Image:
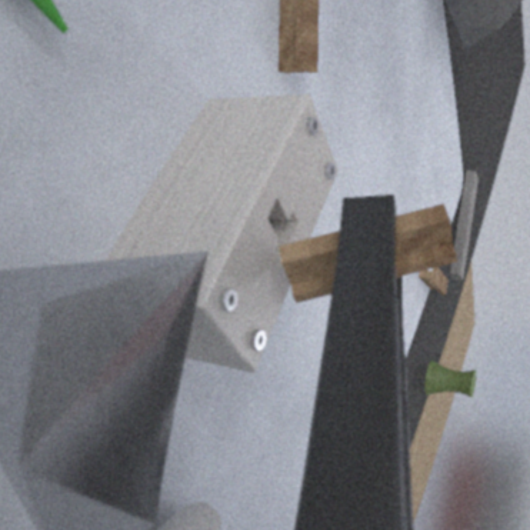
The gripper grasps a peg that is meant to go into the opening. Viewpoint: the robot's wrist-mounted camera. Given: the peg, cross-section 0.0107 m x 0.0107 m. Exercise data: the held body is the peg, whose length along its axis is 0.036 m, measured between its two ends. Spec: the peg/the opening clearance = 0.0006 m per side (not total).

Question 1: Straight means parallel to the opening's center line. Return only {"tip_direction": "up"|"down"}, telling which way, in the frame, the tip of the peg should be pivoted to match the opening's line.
{"tip_direction": "up"}

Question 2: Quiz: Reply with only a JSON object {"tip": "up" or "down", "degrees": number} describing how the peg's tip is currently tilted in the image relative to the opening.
{"tip": "down", "degrees": 19}

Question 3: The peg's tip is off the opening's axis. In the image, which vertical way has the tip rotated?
Down

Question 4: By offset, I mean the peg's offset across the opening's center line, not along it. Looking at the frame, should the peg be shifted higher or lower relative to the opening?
Higher

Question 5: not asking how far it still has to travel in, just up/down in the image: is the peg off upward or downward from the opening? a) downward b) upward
a

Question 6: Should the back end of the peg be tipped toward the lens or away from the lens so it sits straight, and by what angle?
Toward the lens, 20°

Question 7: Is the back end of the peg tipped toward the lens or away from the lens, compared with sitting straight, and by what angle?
Away from the lens, 20°

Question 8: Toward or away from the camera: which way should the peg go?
Away from the camera

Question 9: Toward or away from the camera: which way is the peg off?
Toward the camera

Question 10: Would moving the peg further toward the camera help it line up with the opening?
No
